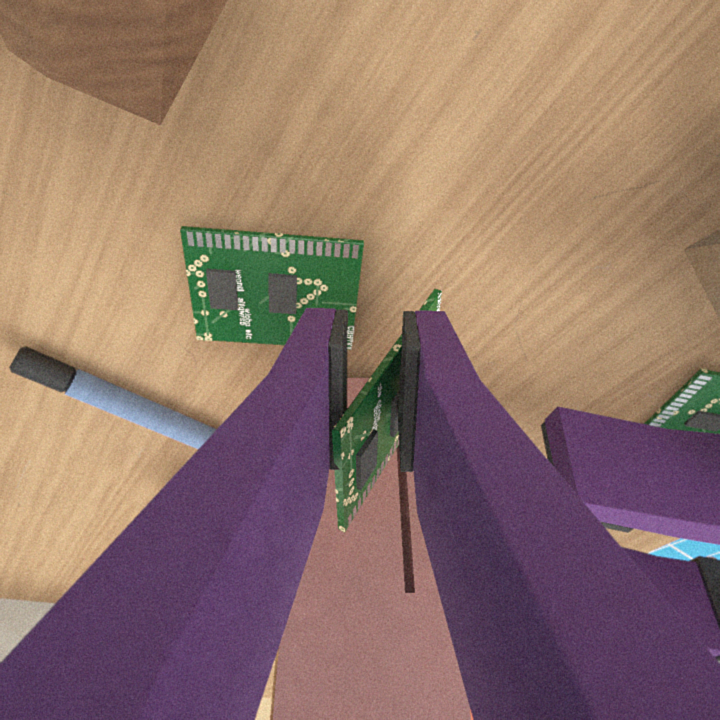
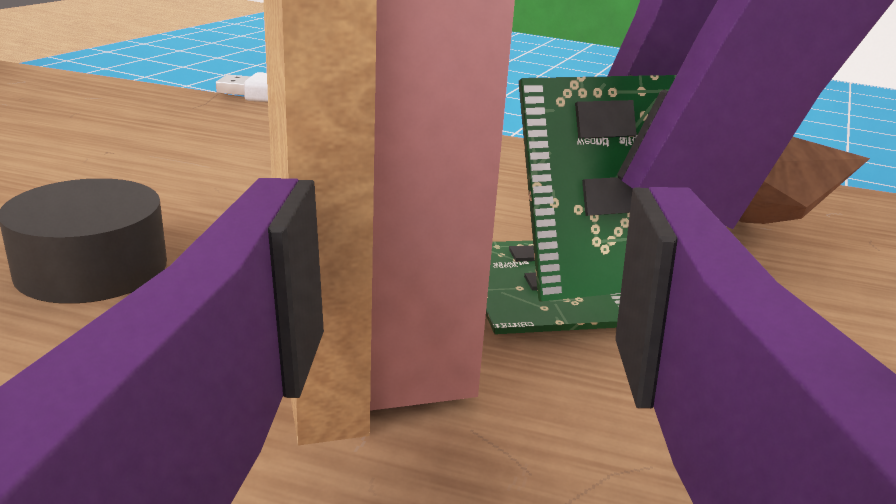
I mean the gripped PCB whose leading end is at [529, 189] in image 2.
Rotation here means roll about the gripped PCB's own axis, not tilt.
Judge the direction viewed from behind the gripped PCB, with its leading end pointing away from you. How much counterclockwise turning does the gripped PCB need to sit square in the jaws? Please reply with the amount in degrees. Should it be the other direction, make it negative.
27
